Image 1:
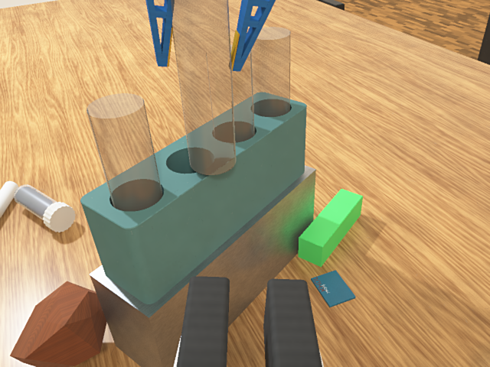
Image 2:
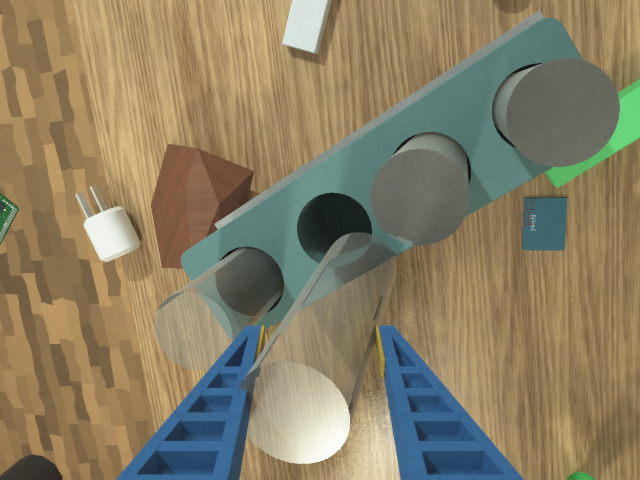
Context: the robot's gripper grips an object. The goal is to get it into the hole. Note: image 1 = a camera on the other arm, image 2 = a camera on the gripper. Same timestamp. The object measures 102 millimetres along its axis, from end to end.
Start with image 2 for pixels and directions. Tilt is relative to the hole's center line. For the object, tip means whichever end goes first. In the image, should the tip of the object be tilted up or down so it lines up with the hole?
down
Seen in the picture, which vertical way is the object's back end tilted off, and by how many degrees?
Down, 4°
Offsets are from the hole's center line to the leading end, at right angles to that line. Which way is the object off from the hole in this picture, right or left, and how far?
Right, 12 mm
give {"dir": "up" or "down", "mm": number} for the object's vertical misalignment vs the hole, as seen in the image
{"dir": "down", "mm": 13}
